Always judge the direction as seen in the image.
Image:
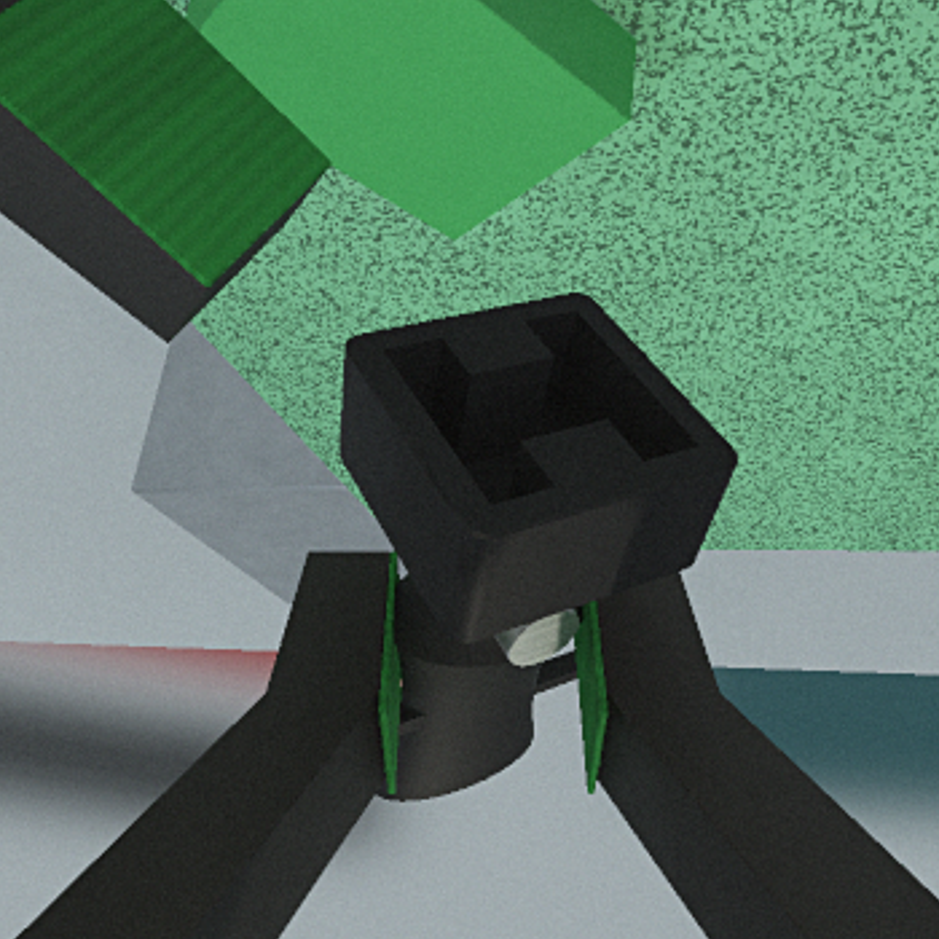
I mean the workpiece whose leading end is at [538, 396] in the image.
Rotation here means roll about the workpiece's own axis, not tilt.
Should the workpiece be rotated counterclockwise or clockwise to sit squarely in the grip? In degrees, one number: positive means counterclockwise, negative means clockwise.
-28
